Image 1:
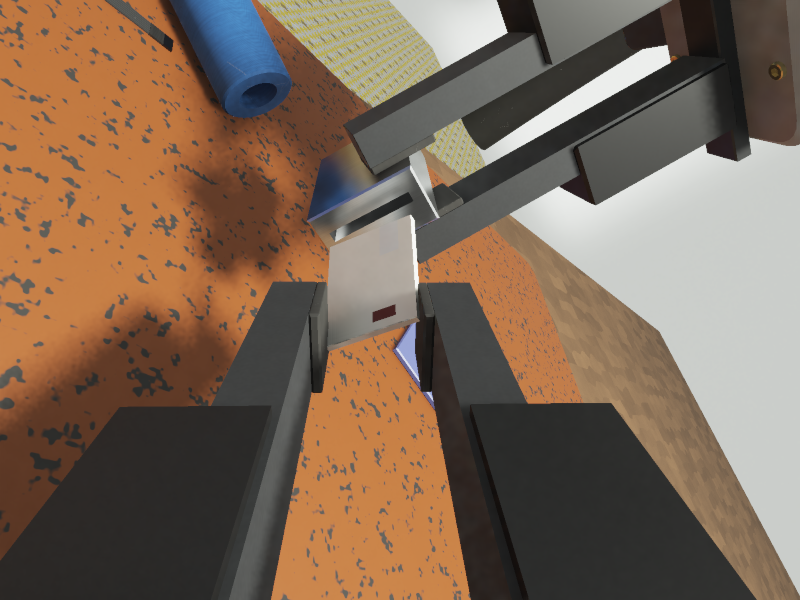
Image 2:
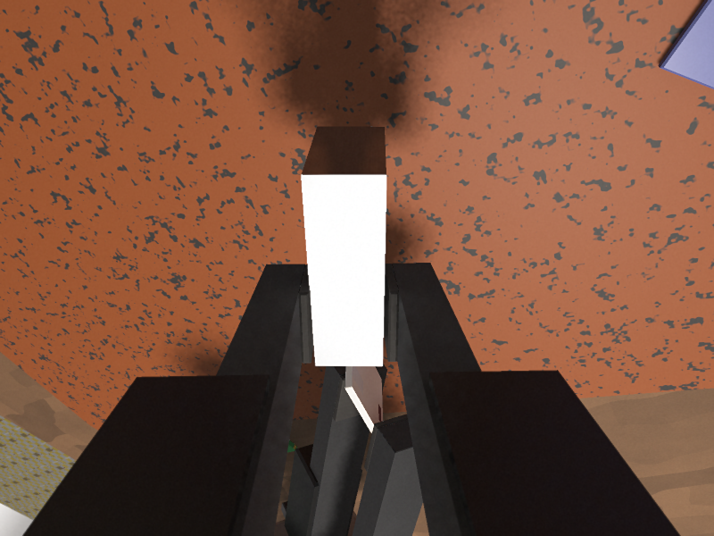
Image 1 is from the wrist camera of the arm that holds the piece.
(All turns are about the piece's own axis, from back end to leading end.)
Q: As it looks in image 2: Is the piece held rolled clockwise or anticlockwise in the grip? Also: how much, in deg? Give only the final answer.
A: clockwise, 30°

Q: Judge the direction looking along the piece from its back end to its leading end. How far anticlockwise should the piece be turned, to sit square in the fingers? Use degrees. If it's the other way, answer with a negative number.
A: -30

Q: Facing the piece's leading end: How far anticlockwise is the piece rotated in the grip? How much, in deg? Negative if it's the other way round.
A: -30

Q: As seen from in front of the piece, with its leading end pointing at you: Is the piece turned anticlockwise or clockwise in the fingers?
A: clockwise
